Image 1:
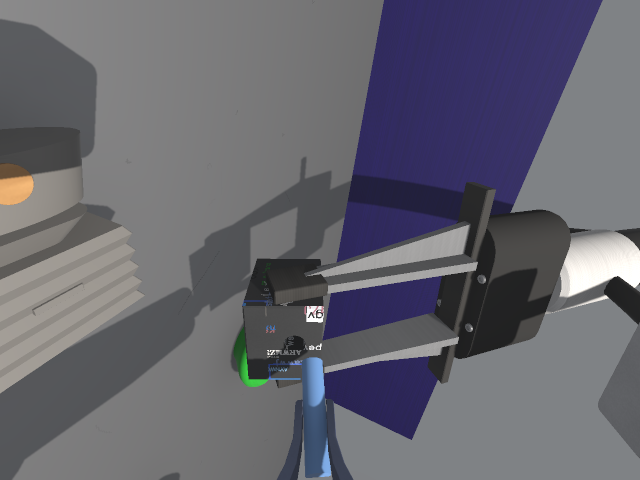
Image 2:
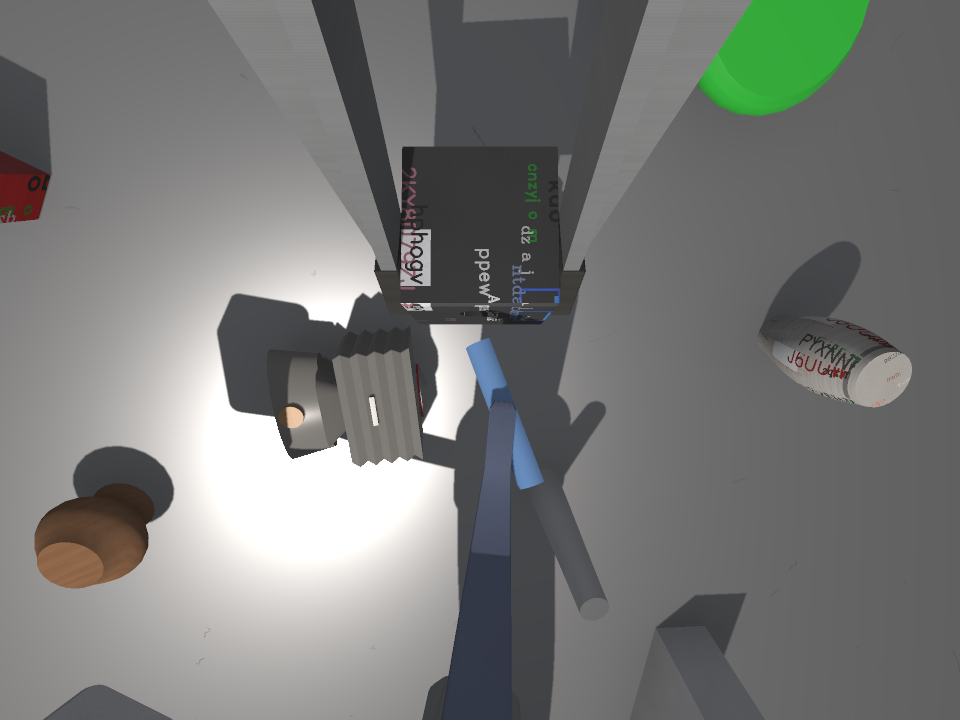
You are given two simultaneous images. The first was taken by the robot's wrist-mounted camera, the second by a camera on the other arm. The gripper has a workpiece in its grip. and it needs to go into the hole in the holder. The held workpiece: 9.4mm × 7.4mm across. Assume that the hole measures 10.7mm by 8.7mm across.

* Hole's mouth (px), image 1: [294, 344]
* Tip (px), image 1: [311, 362]
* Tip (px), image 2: [481, 343]
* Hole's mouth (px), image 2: [477, 313]
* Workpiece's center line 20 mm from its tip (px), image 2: [505, 407]
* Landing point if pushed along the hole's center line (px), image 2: [481, 309]
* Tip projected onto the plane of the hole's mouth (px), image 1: [311, 346]

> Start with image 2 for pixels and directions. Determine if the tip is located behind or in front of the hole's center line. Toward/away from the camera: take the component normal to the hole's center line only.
In front

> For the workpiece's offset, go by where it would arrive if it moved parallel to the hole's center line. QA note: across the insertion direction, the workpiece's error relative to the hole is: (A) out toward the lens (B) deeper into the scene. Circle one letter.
A

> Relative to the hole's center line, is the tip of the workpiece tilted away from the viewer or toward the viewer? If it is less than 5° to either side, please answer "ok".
ok

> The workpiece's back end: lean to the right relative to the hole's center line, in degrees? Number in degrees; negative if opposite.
20

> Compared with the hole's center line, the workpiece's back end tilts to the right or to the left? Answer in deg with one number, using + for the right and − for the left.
20

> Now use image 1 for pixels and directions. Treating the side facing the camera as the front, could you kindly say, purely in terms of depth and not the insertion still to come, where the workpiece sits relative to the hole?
Behind it

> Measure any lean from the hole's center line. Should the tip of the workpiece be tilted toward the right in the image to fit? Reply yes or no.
yes

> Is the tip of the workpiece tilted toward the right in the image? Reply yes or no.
no
